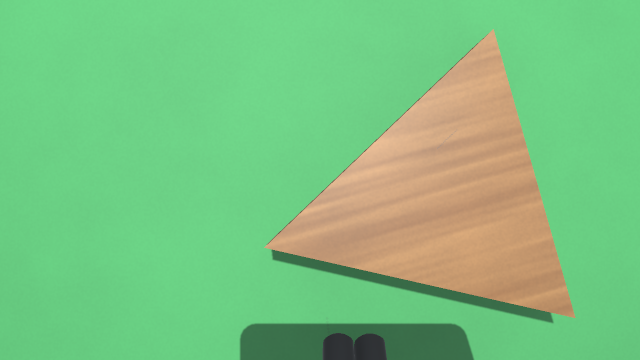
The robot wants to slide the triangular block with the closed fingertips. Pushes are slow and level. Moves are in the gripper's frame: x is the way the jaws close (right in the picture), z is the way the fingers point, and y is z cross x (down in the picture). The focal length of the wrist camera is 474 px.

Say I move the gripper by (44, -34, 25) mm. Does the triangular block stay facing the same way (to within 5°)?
No.

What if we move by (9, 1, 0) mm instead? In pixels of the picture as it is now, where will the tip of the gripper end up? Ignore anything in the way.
(387, 358)
